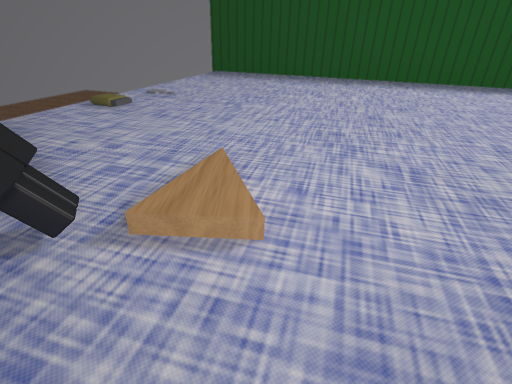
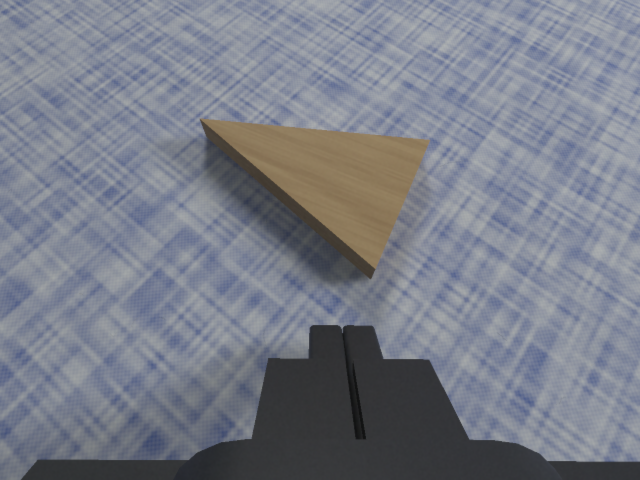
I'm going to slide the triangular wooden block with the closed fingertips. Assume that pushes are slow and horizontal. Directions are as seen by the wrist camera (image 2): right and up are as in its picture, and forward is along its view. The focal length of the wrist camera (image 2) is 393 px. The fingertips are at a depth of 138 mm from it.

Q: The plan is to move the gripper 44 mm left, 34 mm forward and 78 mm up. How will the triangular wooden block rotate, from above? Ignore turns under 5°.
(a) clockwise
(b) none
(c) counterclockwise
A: a

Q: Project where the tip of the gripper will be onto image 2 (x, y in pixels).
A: [237, 142]

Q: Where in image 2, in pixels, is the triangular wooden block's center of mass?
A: [331, 179]

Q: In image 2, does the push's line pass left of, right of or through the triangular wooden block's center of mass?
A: Left of it

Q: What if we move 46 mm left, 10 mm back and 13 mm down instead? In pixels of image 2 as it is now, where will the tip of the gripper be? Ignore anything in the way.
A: [200, 389]
